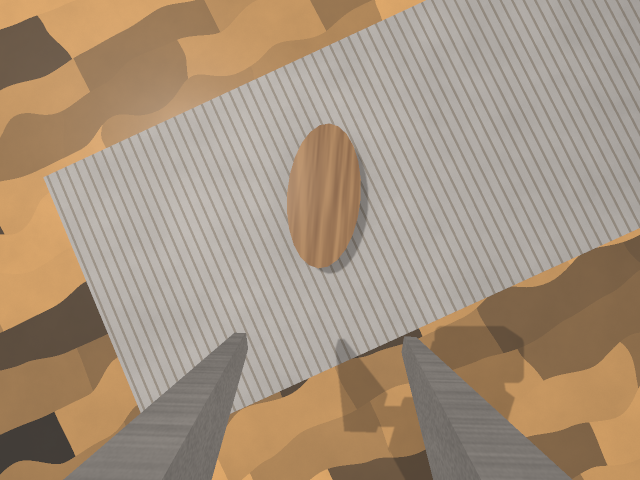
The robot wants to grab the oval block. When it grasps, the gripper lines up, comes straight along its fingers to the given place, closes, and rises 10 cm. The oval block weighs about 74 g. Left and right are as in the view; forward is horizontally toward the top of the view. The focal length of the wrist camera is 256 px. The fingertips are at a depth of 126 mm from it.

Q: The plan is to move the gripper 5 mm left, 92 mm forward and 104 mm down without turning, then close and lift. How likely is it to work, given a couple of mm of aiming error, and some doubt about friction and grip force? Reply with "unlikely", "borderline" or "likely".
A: likely

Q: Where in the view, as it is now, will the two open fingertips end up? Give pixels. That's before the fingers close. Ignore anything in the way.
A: (277, 198) and (362, 199)
